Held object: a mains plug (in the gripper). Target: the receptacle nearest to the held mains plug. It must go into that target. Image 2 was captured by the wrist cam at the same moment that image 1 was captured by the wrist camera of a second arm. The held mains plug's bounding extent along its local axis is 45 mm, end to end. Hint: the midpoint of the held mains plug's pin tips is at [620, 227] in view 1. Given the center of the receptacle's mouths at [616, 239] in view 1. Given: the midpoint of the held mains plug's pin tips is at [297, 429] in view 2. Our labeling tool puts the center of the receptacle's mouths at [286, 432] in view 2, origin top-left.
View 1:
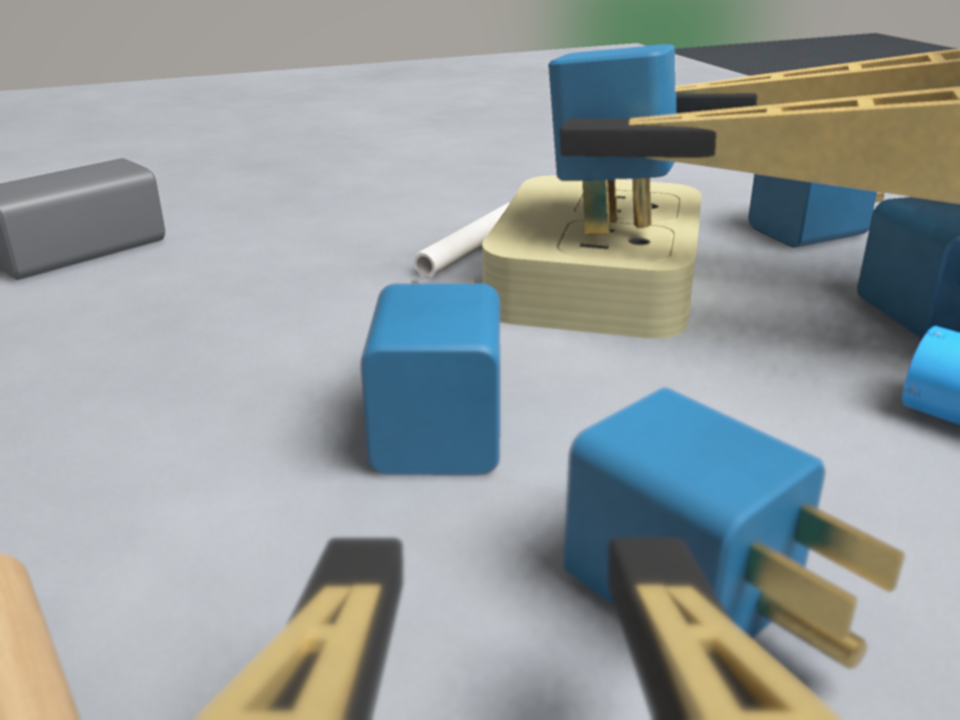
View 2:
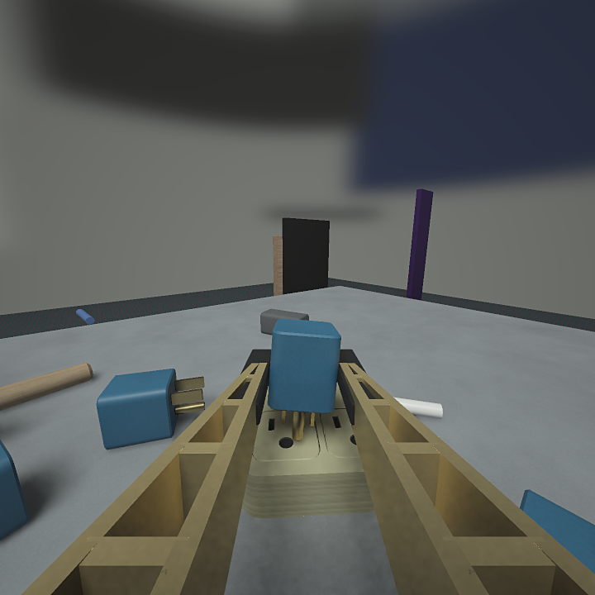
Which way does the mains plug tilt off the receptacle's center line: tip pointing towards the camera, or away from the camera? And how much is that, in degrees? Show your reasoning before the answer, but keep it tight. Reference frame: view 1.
Tip at [620, 227]
30 mm back along its center line: [615, 112]
If it were straight, that would be at [628, 114]
The difference has a component of 2.6 px away from the camera
At about 0.92 px/mm, that's 2.6 / 0.92 = 2.8 mm
Its upper end leans asin(2.8 / 30) = 5° that way, so its tip points towards the camera
Final answer: Towards, 5°
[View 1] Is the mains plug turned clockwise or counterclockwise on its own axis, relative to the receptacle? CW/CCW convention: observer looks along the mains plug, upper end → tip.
Clockwise
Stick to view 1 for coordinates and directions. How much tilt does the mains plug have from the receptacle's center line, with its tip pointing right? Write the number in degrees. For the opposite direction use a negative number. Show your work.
Tip at [620, 227]
30 mm back along its center line: [615, 112]
If it were straight, that would be at [628, 114]
The difference has a component of 13.7 px left
At about 3.98 px/mm, that's 13.7 / 3.98 = 3.4 mm
Its upper end leans asin(3.4 / 30) = 7° that way, so its tip points right
Final answer: 7
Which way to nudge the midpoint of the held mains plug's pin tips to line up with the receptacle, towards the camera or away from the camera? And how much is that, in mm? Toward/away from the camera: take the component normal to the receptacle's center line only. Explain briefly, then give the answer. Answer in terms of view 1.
View 1: tip at [620, 227], receptacle at [616, 239]
View 2: tip at [297, 429], receptacle at [286, 432]
Let g be the gap along the axis, d the offset away from view 1's camera, and s the offset to the right in view 1
s ≈ 0.8 mm
In view 1 it looks 3.3 mm out along the axis: 0.94 g + 0.35 d = 3.3
In view 2 it looks 4.9 mm across the axis (right is positive): 1.0 d + 0.09 s = 4.9
Solving: g = 1.7 mm, d = 4.8 mm
Final answer: Towards, 4.8 mm
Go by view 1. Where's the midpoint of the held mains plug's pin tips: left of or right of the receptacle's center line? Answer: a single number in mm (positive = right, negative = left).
0.8
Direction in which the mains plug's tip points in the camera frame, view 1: [0.10, 0.92, 0.37]
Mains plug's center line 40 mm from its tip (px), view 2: [305, 337]
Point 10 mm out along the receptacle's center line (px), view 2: [285, 411]
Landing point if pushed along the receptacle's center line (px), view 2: [297, 432]
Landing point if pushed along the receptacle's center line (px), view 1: [620, 233]
